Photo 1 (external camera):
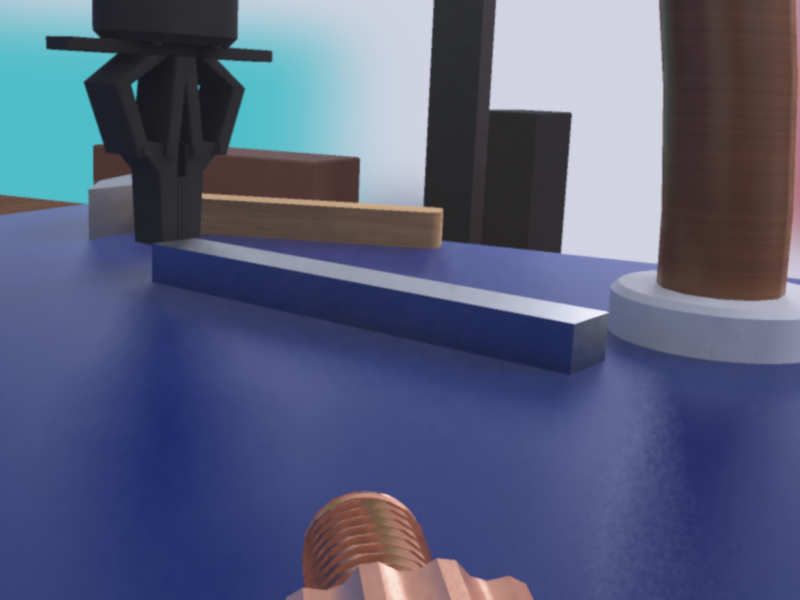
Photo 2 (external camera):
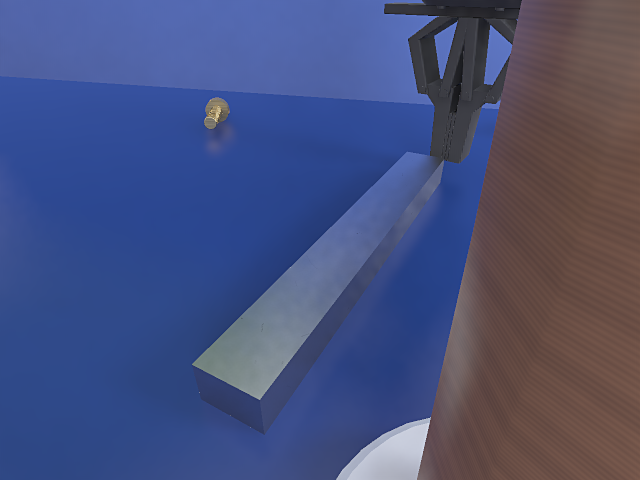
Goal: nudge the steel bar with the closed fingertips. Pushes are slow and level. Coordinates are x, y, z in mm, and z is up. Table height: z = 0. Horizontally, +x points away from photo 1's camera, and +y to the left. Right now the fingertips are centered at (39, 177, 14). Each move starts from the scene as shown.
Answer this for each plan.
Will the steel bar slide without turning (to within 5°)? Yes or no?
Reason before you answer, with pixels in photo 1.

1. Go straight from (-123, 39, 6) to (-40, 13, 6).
Center of mass: (352, 295)
Path: (460, 351) to (511, 305)
Looking along the push, its line passes 62 mm right of the center of mass.
Pushing on the right turns it counterclockwise.
Answer: No

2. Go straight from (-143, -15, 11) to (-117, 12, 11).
Center of mass: (352, 295)
Path: (628, 360) to (537, 337)
Looking along the push, its line passes 1 mm left of the center of mass.
That leaves almost no lever to turn it.
Answer: Yes

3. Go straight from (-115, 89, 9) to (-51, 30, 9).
Center of mass: (352, 295)
Path: (319, 332) to (471, 302)
Looking along the push, its line passes 38 mm right of the center of mass.
Pushing on the right turns it counterclockwise.
Answer: No

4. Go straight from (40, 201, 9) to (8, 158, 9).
Center of mass: (352, 295)
Path: (120, 248) to (194, 263)
The line of the push goes through the center of mass.
That leaves almost no lever to turn it.
Answer: Yes

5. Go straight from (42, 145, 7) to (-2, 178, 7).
Center of mass: (352, 295)
Path: (232, 257) to (146, 269)
Looking along the push, its line passes 106 mm right of the center of mass.
Pushing on the right turns it counterclockwise.
Answer: No

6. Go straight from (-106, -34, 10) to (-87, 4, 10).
Center of mass: (352, 295)
Path: (658, 337) to (546, 321)
Looking along the push, its line passes 1 mm right of the center of mass.
That leaves almost no lever to turn it.
Answer: Yes
